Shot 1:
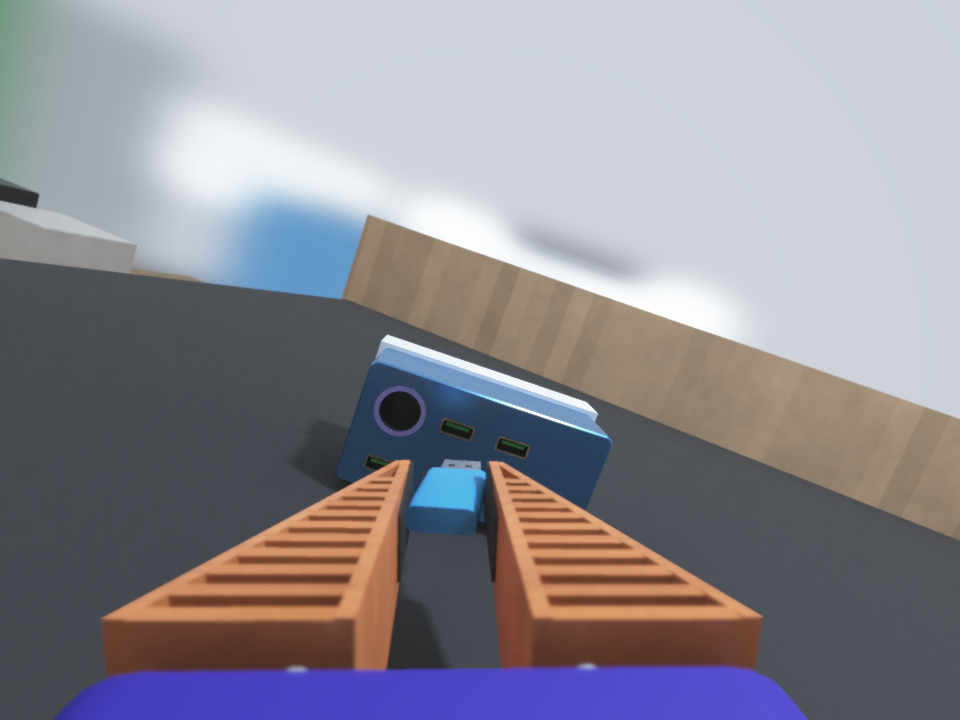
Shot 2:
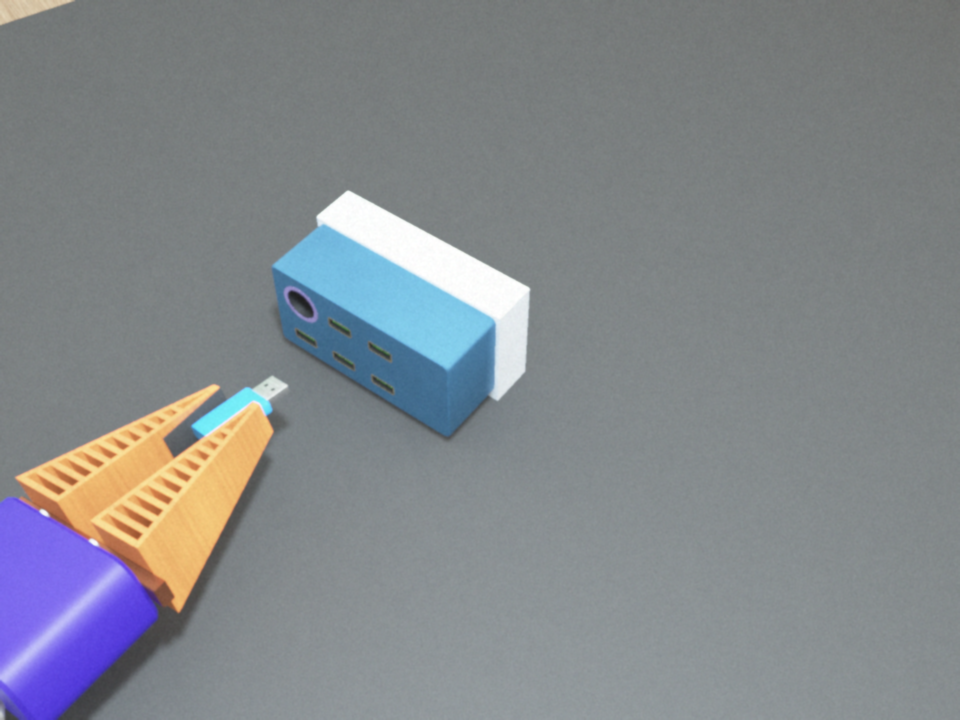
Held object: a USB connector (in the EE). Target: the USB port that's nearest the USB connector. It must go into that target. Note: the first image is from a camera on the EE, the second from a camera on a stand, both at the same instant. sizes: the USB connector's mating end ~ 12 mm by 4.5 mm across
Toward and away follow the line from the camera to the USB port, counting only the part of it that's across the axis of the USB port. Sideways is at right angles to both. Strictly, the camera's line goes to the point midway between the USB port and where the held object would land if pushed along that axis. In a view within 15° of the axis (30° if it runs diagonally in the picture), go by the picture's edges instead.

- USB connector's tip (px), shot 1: (462, 466)
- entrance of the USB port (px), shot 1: (456, 429)
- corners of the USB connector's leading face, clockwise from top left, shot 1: (444, 459), (481, 461), (480, 474), (444, 472)
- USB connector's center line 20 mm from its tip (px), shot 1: (453, 488)
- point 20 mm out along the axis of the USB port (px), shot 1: (457, 446)
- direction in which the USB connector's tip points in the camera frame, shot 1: [0.08, -0.11, 0.99]
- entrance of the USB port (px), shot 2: (339, 327)
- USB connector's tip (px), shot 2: (281, 384)
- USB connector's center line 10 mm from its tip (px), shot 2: (263, 396)
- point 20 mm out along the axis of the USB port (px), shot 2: (310, 354)
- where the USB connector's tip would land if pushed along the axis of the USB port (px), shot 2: (342, 328)
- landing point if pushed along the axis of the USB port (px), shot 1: (461, 429)

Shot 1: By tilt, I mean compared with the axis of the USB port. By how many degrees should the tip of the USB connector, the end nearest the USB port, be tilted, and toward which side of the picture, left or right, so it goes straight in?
8° to the left

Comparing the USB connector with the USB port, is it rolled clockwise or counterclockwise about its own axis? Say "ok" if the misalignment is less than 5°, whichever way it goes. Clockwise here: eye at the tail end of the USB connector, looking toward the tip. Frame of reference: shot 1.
counterclockwise

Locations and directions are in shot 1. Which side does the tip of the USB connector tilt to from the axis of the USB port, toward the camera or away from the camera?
away

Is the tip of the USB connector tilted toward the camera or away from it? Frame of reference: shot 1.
away
